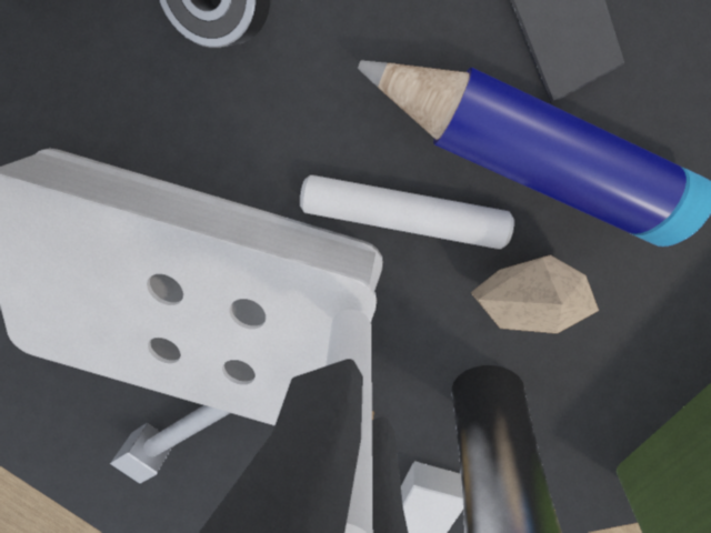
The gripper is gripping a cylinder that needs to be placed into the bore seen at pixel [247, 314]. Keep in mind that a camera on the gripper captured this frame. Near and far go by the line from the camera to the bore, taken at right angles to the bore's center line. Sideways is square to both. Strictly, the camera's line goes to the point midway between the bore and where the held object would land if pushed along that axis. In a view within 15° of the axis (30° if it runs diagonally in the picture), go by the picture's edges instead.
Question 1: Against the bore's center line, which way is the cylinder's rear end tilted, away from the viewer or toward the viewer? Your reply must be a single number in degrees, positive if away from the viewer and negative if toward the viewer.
-6
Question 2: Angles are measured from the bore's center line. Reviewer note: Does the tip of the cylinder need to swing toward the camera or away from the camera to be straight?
The tip needs to swing 6° toward the camera.
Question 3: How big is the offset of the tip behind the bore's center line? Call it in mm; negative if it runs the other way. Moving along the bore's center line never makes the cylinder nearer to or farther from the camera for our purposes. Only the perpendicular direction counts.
-15.0
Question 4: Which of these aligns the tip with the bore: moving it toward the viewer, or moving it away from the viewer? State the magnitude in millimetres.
away, 15.0 mm
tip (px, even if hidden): [351, 323]
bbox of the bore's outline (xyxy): [229, 298, 266, 329]
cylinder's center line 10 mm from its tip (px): [349, 345]
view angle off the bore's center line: 43 deg
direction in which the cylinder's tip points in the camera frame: [0.03, -0.46, 0.89]
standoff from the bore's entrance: 4.3 mm
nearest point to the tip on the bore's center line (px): [242, 323]
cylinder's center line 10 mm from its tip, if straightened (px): [345, 347]
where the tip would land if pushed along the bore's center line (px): [353, 314]
